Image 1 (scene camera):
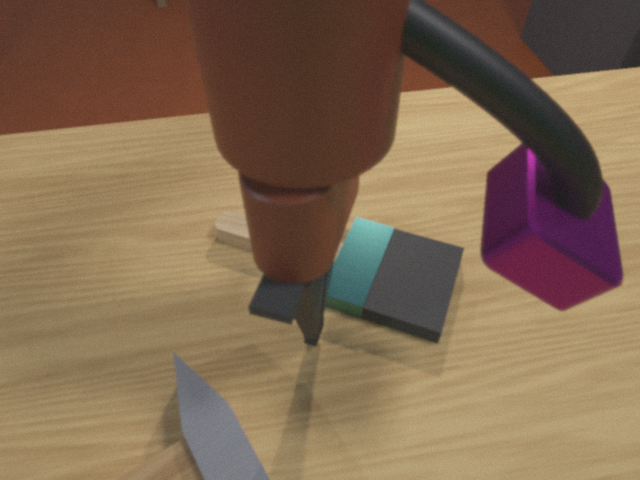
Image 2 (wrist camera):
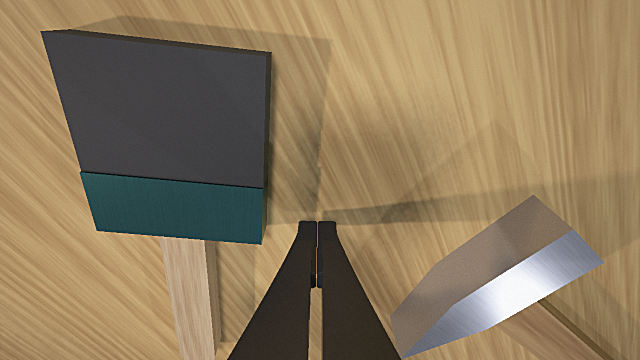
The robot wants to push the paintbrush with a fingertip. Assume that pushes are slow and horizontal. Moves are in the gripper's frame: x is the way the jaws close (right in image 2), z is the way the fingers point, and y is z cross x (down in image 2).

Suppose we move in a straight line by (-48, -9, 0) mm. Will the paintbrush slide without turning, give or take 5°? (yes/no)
yes
